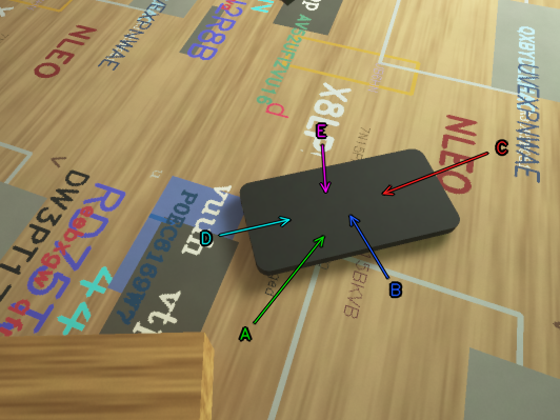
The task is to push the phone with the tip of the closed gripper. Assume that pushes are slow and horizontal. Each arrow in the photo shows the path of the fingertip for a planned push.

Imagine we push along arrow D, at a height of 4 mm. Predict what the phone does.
It slides along with almost no turn.

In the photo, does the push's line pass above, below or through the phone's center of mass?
Through it

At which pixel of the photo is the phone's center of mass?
(345, 207)

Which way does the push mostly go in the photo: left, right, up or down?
right

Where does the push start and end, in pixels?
From (219, 235) to (289, 219)
